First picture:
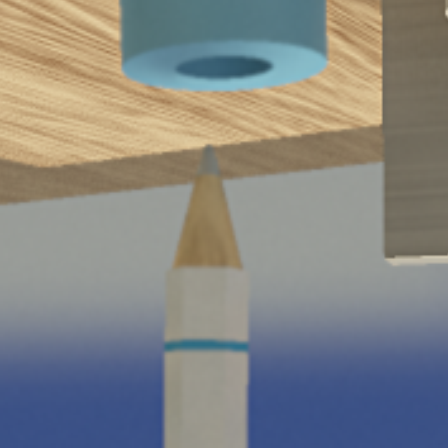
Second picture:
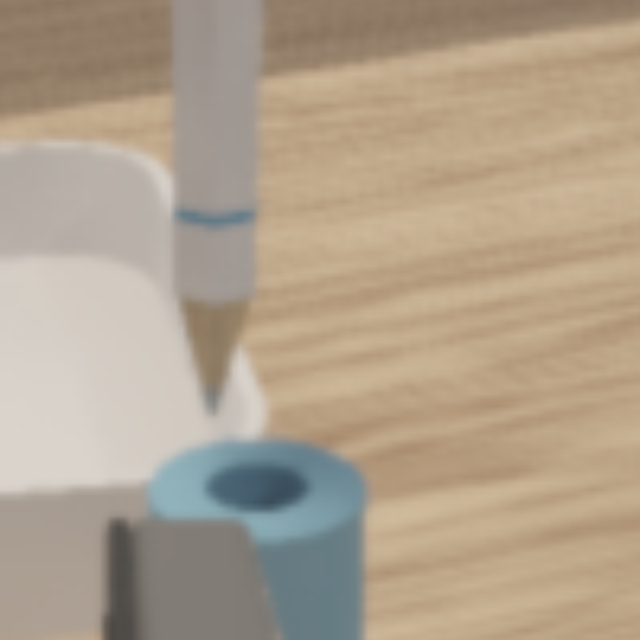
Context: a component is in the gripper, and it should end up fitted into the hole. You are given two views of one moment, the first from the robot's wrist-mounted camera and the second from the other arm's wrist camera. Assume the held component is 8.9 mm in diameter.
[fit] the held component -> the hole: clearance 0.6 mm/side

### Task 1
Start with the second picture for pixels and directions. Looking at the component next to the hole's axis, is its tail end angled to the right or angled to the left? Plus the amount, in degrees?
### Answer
Right, 1.2 deg

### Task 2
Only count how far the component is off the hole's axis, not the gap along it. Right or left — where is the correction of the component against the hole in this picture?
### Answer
Right

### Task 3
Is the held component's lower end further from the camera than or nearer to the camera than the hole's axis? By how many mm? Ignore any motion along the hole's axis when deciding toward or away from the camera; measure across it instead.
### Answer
Further, 2.2 mm

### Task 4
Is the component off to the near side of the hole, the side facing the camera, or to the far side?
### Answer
far

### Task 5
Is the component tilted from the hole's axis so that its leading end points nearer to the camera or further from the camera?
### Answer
Nearer
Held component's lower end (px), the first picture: (208, 145)
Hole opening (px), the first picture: (224, 67)
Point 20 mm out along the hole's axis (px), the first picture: (228, 267)
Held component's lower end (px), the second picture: (212, 413)
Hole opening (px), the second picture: (257, 487)
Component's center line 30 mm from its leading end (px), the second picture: (216, 112)
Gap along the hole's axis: 6.9 mm
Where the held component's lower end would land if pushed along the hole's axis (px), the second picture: (213, 476)
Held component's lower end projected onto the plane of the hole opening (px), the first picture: (207, 78)
